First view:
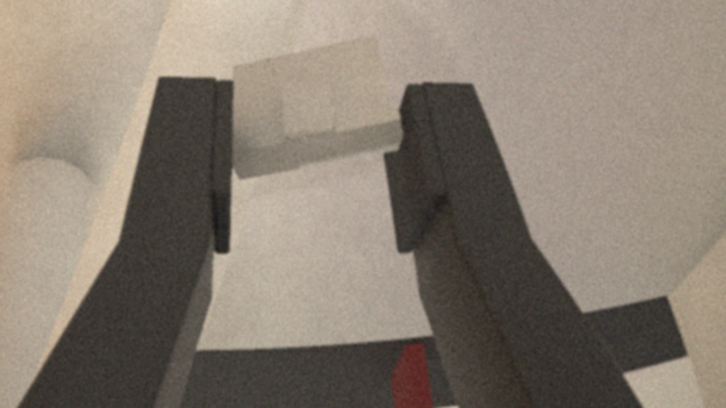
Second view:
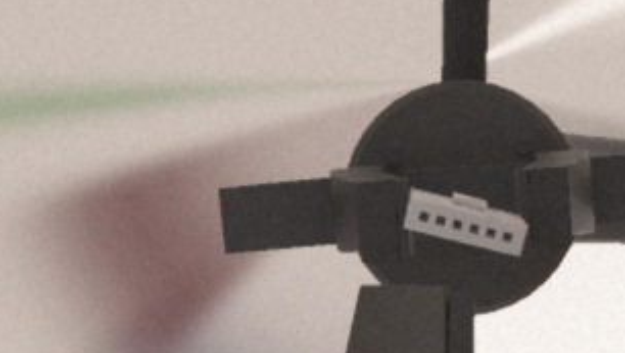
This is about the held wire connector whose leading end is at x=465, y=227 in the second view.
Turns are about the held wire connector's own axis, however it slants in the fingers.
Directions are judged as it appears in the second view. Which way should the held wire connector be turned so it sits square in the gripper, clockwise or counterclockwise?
Counterclockwise
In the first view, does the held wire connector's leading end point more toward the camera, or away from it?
Away
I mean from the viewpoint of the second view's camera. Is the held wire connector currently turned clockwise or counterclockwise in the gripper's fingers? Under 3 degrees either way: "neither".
Clockwise
